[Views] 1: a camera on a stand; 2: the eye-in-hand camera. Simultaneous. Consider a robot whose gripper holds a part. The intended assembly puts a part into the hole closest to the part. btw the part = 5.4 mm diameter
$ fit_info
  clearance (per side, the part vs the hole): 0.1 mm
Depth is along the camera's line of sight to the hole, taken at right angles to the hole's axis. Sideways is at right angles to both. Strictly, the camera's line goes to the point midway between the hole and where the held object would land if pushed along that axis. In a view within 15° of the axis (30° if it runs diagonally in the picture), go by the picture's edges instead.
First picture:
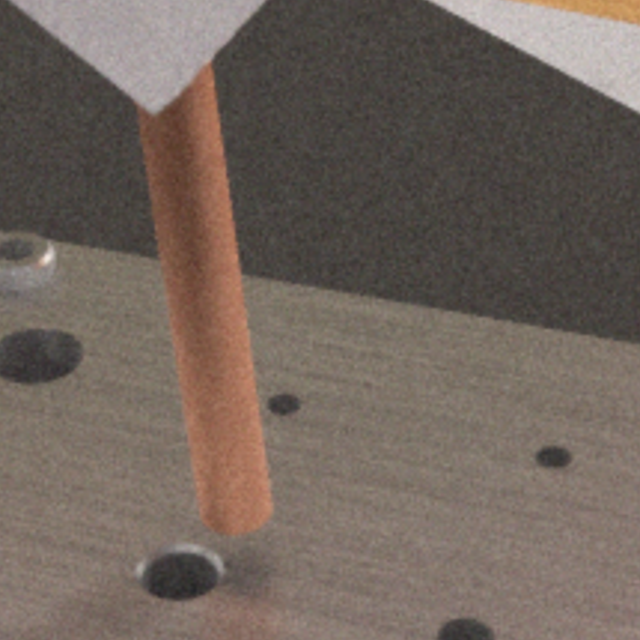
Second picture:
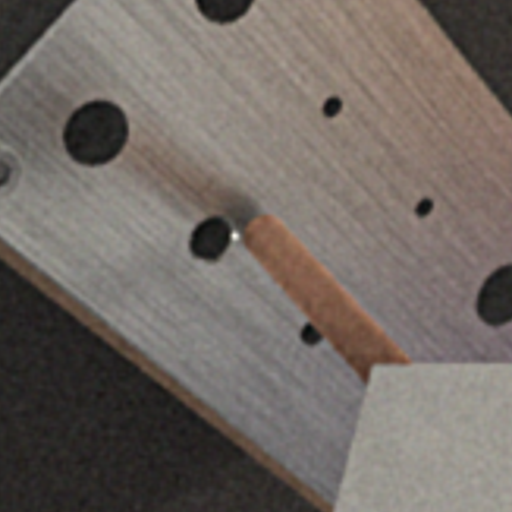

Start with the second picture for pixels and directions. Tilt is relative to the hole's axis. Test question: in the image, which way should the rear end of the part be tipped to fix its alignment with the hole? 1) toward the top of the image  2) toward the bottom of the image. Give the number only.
1
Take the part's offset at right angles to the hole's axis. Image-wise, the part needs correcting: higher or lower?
Lower
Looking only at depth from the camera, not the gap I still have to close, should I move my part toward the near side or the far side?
Toward the near side.
